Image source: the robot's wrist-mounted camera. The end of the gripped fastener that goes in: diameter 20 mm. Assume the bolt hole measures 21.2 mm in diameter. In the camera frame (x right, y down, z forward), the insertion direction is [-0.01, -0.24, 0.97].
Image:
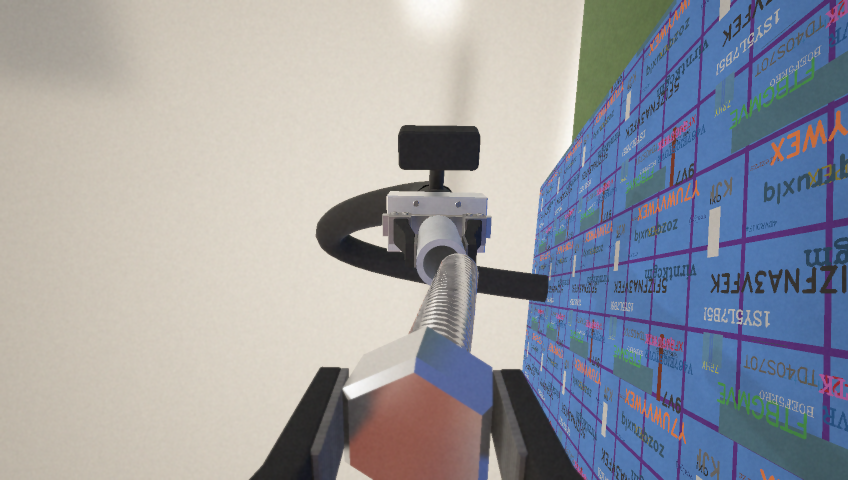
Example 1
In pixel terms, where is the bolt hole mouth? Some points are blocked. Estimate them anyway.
(442, 264)
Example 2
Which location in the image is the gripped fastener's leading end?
(458, 272)
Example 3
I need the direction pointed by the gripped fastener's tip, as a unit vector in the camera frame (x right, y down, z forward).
[0.15, -0.23, 0.96]
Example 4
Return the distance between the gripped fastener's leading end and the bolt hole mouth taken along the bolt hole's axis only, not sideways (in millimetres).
27.2 mm
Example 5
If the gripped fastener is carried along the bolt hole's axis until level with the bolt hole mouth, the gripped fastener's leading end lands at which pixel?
(454, 256)
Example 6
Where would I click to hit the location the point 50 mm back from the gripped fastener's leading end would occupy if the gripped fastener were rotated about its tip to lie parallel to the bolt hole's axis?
(469, 315)
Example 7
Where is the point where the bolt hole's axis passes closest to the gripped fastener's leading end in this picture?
(444, 280)
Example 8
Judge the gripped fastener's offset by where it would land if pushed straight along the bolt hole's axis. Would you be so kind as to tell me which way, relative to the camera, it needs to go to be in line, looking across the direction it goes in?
Away from the camera
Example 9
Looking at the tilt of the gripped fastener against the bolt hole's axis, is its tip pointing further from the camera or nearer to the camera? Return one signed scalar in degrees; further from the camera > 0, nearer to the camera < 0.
3
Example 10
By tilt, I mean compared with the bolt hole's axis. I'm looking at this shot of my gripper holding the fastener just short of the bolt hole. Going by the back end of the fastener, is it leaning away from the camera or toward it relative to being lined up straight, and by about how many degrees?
Toward the camera, 3°
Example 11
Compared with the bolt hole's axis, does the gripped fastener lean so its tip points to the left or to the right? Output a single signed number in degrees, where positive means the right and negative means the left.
9
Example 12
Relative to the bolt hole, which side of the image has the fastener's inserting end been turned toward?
Right
